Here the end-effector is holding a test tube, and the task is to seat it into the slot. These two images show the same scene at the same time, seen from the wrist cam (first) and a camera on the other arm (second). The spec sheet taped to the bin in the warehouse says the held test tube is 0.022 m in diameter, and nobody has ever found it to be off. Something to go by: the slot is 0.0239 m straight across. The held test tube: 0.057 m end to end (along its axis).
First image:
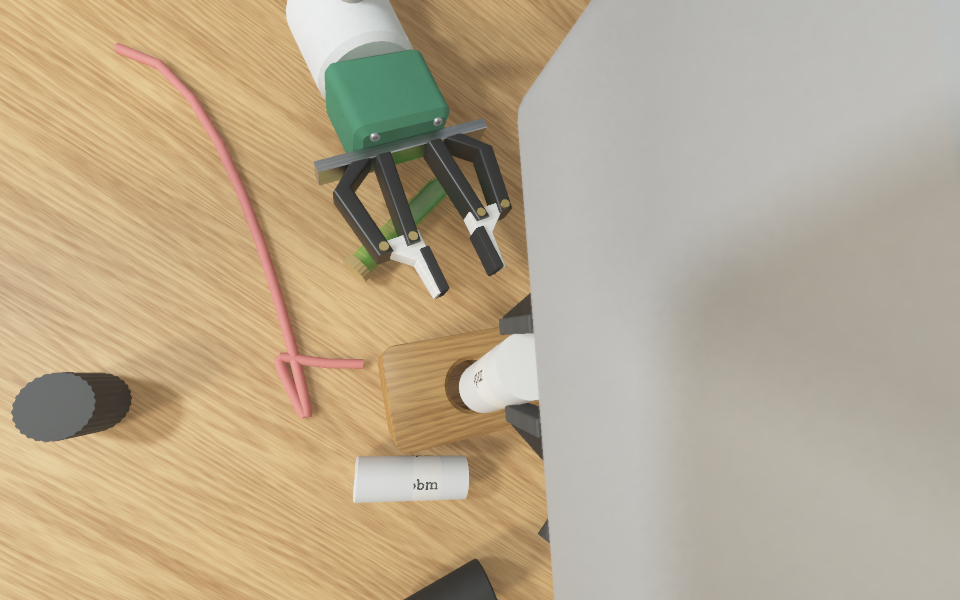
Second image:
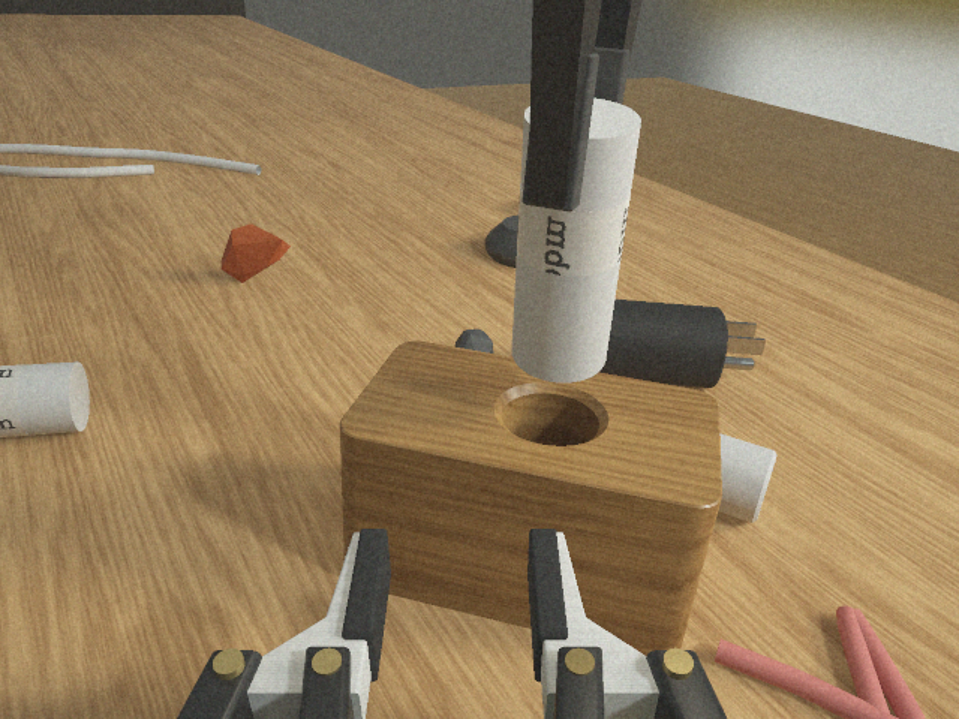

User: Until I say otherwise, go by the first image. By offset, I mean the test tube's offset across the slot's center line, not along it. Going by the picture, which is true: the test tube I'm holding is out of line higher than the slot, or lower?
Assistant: lower

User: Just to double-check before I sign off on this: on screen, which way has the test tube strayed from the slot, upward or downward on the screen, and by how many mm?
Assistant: Downward, 1.1 mm

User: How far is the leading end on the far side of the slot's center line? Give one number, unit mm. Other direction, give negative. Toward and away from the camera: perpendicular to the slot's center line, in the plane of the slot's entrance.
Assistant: 0.4

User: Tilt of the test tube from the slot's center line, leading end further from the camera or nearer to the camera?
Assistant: Further
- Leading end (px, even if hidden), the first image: (482, 387)
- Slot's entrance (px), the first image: (473, 384)
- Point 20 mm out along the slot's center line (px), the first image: (485, 385)
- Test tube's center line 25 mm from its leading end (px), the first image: (499, 379)
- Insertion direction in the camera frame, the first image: [-0.26, 0.16, 0.95]
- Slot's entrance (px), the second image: (551, 412)
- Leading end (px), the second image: (558, 356)
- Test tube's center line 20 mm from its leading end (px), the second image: (565, 283)
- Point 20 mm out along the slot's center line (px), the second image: (560, 339)
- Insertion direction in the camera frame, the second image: [-0.06, 0.87, 0.48]
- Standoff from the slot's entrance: 15.0 mm
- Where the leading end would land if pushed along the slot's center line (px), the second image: (551, 409)
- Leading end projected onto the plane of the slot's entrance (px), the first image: (473, 386)

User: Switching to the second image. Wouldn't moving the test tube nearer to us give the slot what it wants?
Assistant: Yes

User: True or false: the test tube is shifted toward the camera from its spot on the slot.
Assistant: False

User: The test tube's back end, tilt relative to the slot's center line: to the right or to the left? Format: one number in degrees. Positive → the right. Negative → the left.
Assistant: -1

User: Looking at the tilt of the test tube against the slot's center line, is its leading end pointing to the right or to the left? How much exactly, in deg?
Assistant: 1° right
